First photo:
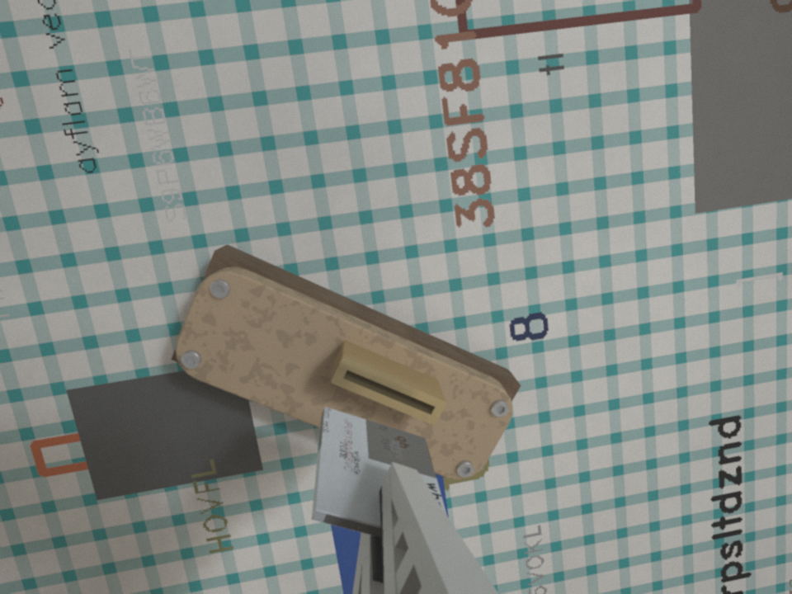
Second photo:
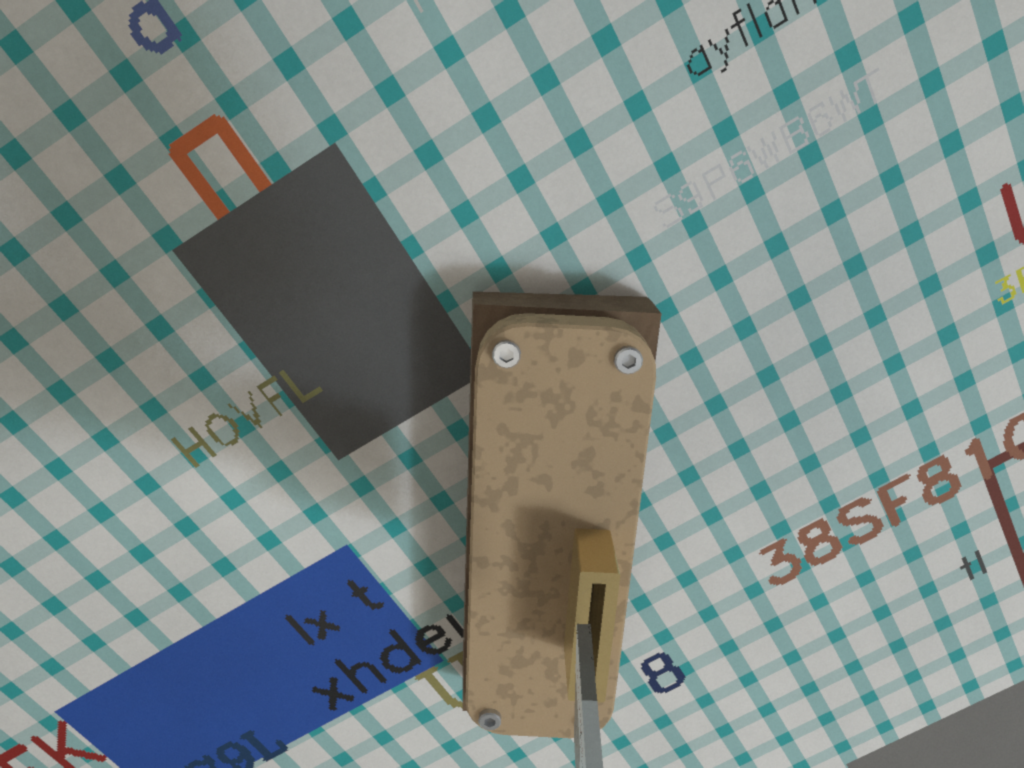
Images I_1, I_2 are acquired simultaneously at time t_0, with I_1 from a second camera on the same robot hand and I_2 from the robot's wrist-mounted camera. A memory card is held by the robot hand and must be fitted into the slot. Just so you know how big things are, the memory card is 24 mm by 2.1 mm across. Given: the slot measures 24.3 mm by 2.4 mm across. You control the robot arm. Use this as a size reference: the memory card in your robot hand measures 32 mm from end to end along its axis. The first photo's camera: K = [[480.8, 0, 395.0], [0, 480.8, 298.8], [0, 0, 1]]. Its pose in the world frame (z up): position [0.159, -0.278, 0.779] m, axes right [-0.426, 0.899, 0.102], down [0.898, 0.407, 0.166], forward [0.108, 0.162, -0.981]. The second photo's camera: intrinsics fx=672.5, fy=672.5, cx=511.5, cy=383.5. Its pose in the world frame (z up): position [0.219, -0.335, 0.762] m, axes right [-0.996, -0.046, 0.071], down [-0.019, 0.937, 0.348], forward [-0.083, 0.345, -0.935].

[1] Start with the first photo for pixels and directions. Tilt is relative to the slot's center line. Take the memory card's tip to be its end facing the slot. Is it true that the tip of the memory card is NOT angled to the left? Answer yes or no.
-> no
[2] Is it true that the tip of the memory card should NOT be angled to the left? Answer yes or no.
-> yes
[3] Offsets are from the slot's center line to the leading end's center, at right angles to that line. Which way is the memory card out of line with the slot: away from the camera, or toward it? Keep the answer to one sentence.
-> It is out of line away from the camera.
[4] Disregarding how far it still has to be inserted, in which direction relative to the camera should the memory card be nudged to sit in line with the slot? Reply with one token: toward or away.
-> toward
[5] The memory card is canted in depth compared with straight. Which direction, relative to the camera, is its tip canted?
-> Toward the camera
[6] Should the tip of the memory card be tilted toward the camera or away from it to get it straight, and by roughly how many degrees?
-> Away from the camera, 3°
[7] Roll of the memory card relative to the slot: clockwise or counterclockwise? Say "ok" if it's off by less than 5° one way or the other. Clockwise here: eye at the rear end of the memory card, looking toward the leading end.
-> ok
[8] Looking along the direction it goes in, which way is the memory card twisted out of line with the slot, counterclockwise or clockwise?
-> It's twisted 4° counterclockwise out of line.
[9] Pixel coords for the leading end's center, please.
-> x=374, y=426
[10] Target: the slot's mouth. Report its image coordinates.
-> x=389, y=392
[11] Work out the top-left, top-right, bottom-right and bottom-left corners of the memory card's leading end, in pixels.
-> x=324, y=406, x=425, y=437, x=421, y=445, x=321, y=414
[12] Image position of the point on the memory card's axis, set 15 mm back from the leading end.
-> x=378, y=467
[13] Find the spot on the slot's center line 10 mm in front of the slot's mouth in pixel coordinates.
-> x=392, y=411
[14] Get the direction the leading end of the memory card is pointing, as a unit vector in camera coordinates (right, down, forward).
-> [-0.10, -0.29, 0.95]
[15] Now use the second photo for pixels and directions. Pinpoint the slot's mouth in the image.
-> x=593, y=639
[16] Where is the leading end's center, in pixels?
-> x=581, y=681
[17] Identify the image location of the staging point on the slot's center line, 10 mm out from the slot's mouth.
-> x=598, y=681
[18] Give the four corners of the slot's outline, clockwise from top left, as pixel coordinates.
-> x=592, y=583, x=606, y=583, x=593, y=692, x=580, y=691
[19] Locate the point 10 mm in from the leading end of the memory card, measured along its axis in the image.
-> x=585, y=735
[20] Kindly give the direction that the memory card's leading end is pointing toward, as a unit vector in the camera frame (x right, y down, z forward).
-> [0.04, -0.39, 0.92]
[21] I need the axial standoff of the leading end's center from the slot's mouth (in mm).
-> 13.2
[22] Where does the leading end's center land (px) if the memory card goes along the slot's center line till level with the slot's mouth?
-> x=575, y=625
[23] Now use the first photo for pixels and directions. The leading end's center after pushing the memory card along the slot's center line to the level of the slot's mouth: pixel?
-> x=373, y=399
